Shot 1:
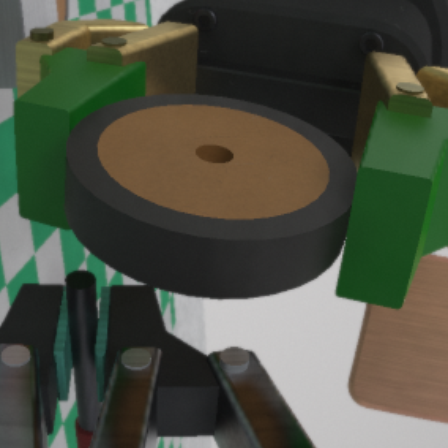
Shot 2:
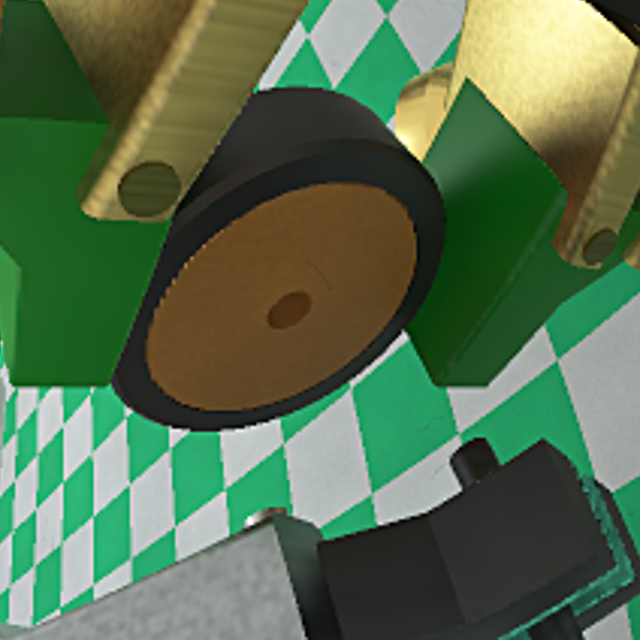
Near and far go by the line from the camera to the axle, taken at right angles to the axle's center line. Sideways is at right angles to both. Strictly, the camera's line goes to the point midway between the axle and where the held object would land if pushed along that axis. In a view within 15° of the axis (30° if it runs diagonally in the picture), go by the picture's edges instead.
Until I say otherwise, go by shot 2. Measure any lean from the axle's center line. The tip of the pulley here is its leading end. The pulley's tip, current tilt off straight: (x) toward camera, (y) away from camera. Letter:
y
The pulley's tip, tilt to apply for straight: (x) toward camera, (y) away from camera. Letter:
x
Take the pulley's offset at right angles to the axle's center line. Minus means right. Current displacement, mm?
9 mm
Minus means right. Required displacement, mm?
-9 mm
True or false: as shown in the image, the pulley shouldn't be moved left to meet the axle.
True
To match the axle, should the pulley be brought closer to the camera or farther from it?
Farther
